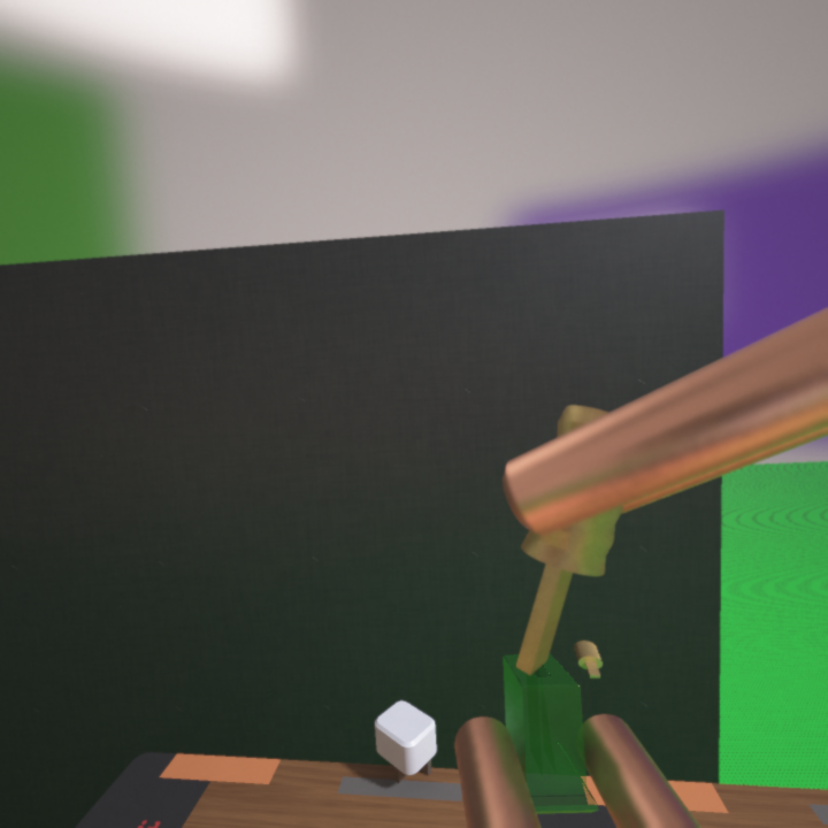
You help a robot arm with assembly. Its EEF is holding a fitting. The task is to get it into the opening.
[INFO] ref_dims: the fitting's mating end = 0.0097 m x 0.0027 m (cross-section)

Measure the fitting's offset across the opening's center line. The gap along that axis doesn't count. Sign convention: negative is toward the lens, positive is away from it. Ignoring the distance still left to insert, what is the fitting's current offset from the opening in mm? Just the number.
-27.7

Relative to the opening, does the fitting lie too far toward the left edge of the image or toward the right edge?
It lies too far toward the left edge.

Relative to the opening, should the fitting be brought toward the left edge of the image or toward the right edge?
It should be brought toward the right edge.

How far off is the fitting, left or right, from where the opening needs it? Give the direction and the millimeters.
1.3 mm left

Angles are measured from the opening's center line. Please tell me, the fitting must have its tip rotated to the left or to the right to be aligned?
To the right.

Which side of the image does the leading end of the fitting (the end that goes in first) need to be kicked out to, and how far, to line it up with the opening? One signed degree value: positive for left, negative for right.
-19°

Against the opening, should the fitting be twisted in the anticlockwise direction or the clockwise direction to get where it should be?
anticlockwise

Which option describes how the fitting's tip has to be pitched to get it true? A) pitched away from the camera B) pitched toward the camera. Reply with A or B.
B

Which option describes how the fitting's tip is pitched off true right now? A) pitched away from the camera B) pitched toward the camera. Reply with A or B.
A

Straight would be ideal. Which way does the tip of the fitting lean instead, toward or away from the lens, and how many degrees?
Away from the lens, 3°
